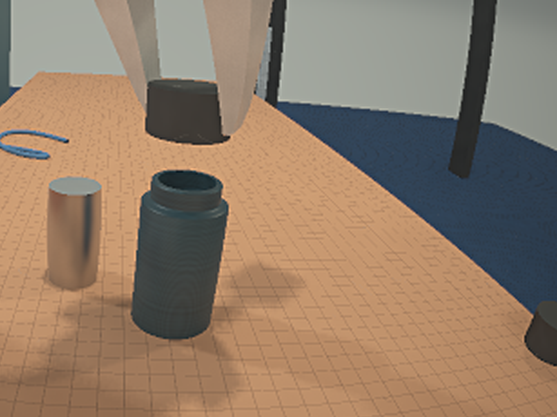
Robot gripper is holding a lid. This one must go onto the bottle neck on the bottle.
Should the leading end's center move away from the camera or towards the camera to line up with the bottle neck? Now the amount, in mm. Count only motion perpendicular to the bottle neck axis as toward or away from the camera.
Hard to tell from this view: probably between 5 mm towards and 9 mm away. A closer look or another angle would help.
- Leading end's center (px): (187, 133)
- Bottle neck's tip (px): (187, 180)
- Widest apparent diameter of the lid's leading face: 86 px
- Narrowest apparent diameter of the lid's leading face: 21 px
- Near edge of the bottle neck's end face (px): (186, 192)
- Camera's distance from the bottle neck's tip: 30.0 cm
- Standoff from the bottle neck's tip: 29 mm
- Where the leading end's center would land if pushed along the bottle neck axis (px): (183, 181)
